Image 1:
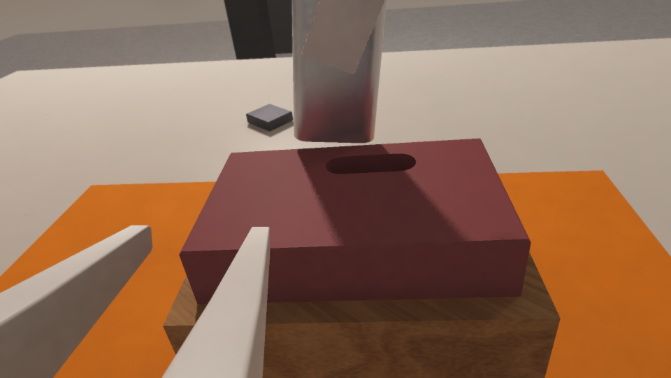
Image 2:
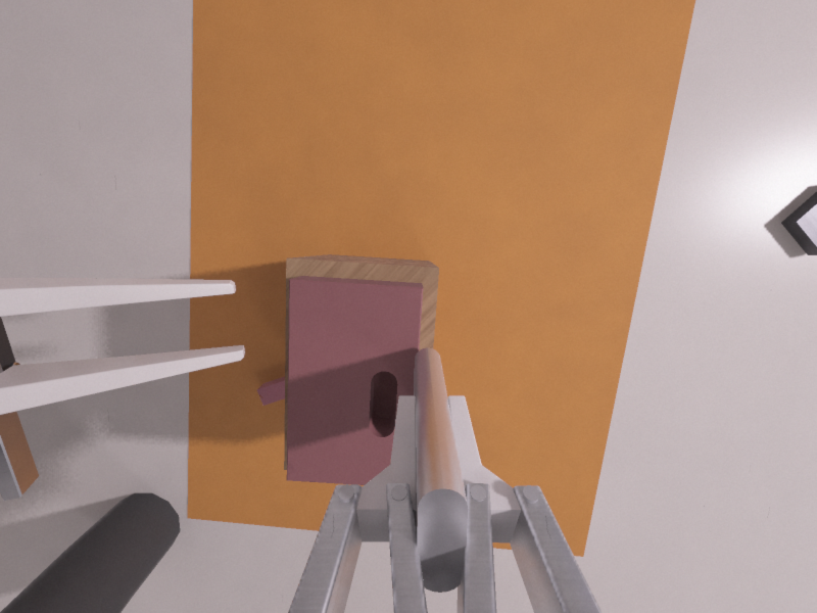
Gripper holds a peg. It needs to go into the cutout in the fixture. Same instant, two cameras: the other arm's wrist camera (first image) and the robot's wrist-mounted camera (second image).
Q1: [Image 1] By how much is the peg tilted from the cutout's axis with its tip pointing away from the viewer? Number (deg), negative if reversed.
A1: 0
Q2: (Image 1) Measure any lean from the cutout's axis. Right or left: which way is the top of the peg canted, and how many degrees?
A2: Right, 7 degrees
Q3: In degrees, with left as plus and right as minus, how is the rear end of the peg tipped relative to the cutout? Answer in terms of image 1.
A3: -7°
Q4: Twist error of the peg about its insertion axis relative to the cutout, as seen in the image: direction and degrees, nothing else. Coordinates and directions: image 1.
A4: counterclockwise 4°
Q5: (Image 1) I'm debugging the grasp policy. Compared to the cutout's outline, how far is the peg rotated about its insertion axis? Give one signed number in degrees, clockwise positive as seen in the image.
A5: -4°
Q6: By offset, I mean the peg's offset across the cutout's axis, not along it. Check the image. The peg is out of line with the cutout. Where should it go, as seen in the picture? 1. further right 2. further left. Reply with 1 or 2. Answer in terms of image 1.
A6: 1
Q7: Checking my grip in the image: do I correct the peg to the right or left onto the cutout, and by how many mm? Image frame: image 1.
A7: Right, 13.5 mm
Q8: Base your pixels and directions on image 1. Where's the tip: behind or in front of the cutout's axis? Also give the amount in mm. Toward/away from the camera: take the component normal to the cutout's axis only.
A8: 21.5 mm behind
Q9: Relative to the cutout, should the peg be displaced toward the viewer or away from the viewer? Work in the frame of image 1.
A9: Toward the viewer
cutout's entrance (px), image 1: [370, 163]
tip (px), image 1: [334, 135]
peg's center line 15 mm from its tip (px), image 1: [335, 102]
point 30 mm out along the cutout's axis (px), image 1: [365, 88]
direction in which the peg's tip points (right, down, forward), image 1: [-0.03, 0.84, 0.53]
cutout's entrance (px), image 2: [383, 404]
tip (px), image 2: [427, 380]
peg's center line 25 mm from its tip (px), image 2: [429, 408]
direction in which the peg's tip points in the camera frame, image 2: [0.01, -0.28, 0.96]
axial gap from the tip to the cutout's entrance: 2.3 mm
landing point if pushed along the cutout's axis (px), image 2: [427, 378]
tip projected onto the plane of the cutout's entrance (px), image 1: [334, 140]
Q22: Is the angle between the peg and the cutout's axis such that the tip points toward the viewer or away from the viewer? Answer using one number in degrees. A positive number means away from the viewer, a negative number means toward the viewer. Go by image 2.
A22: -7
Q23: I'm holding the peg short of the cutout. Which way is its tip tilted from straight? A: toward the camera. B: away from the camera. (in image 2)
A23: A
